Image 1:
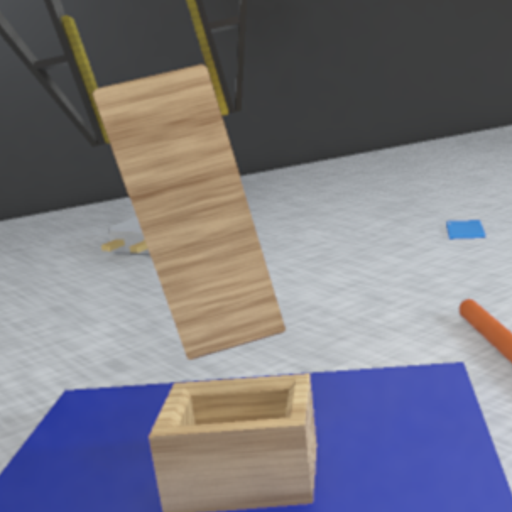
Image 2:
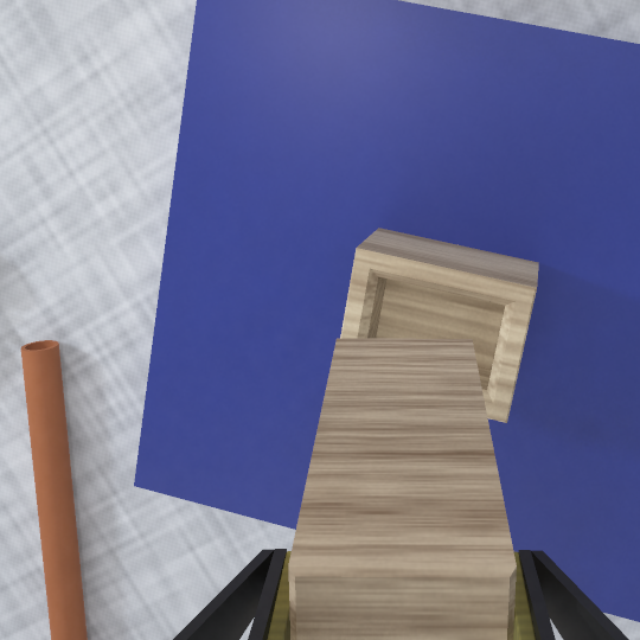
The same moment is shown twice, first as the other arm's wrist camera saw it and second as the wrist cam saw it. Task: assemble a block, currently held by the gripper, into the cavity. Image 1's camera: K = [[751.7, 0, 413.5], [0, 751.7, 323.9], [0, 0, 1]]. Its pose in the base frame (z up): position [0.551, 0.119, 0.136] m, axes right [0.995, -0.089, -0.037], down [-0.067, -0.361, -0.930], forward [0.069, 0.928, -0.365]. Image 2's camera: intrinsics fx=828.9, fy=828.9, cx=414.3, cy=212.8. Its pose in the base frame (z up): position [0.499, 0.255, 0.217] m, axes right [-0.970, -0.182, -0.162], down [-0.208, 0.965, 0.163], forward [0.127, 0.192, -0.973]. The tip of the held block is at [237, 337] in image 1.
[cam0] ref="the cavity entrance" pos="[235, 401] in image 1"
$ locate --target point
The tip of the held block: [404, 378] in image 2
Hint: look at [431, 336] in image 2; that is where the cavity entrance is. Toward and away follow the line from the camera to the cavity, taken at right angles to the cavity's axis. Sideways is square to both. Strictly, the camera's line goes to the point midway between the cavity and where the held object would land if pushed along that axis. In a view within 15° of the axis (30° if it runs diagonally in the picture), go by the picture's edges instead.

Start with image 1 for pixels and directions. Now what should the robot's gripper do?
Swing the block's back end 9.8° to the right and 4.6° toward the viewer, pivoting on its leading end. Roll it 9.6° clockwise, as seen from its back end. Shift the block 0.3 cm to the left and 0.3 cm toward the viewer. Then push it straight in.

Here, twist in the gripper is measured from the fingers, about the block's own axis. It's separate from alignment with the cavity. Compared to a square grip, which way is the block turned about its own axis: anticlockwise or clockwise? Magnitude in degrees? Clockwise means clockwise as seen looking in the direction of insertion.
0.0°
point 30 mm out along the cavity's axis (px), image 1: [221, 304]
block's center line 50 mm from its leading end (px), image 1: [180, 164]
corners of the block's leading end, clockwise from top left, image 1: [193, 341], [279, 316], [283, 332], [191, 360]
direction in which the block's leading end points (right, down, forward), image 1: [0.22, 0.92, 0.33]
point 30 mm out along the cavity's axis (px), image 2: [409, 384]
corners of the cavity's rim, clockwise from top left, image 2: [376, 278], [504, 307], [486, 393], [361, 363]
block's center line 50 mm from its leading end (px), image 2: [402, 526]
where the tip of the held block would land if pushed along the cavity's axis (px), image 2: [418, 350]
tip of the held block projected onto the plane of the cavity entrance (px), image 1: [245, 395]
